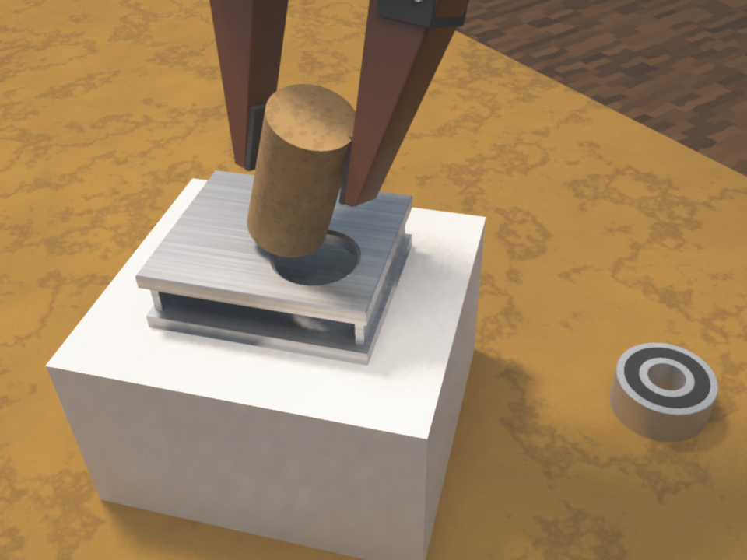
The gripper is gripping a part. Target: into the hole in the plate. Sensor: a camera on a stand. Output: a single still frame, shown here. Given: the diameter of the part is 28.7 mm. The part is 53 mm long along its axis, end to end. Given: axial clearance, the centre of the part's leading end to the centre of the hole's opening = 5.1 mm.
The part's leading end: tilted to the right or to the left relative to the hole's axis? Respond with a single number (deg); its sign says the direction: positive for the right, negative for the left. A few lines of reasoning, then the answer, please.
Leading end at (287, 225)
50 mm back along its center line: (310, 123)
If it were straight, that would be at (273, 97)
The difference has a component of 34.9 px to the right
At about 3.22 px/mm, that's 34.9 / 3.22 = 10.8 mm
Its top leans asin(10.8 / 50) = 12° that way, so its leading end points to the left
Answer: -12
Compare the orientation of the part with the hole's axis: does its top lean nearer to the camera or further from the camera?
nearer
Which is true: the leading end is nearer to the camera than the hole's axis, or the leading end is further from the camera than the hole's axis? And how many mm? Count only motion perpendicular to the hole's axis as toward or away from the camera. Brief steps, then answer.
Leading end at (287, 225), hole at (315, 256)
Gap along the axis ≈ 5.1 mm
Pushed straight in, it lands at (288, 236)
Its miss has a component of 22.2 px further from the camera
Scale that way ≈ 1.71 px/mm
Offset = 22.2 / 1.71 = 13.0 mm
Answer: further, 13.0 mm
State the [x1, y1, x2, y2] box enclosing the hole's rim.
[273, 231, 357, 283]
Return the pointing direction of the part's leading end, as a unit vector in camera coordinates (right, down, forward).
[-0.23, 0.57, 0.79]
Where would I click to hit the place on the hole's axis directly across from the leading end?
(314, 244)
